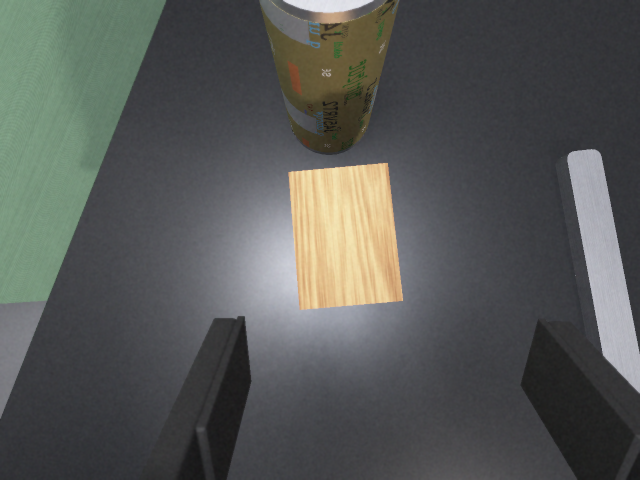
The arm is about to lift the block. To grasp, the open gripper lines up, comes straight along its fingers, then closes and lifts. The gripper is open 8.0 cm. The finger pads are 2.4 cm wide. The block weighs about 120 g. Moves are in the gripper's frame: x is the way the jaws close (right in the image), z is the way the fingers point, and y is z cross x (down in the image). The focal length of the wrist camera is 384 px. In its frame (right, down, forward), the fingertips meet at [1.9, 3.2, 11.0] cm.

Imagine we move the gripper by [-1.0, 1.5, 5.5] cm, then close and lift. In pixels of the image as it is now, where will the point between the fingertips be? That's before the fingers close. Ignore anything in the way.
[344, 294]

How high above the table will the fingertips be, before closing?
7.6 cm

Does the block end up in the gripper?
No.
